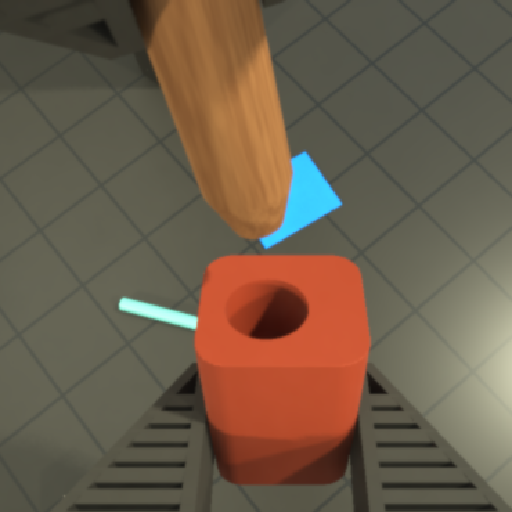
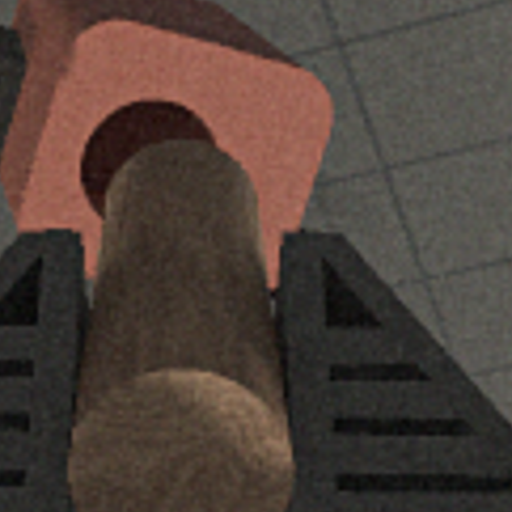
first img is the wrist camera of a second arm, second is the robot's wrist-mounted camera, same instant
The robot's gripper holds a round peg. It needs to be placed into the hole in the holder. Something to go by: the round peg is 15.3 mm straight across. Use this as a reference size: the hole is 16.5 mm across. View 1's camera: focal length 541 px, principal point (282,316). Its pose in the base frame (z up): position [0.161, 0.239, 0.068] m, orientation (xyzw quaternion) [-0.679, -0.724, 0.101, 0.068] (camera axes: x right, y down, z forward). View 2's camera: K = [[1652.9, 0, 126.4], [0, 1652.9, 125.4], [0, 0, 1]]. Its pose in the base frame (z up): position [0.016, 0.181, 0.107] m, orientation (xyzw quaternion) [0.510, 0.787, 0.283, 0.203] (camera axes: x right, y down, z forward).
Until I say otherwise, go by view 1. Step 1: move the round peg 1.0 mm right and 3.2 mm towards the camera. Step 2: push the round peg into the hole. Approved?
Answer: Not yet. Tilt the round peg's back end 11° right and 5° away from the camera, pivoting on its tip. Then make that move, and push it straight in.
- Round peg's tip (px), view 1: (258,220)
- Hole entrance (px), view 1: (266,307)
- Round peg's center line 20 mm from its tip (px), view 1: (229,120)
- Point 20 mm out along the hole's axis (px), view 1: (264,226)
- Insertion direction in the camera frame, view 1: [0.00, 0.68, 0.73]
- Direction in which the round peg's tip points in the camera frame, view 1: [0.18, 0.59, 0.78]
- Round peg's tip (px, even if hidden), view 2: (182,184)
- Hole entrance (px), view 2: (150,168)
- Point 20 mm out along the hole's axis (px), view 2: (185,218)
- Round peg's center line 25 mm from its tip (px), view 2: (181,270)
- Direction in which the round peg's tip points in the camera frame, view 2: [0.03, -0.28, 0.96]
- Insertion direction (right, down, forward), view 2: [-0.17, -0.23, 0.96]
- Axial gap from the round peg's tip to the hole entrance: 18.8 mm
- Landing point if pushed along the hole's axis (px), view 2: (149,140)
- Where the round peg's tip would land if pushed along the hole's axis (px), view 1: (261,296)

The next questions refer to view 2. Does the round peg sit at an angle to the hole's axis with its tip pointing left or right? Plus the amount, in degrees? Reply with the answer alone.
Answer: 11° right

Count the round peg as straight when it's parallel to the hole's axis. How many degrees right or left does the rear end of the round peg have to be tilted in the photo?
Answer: 11° right.
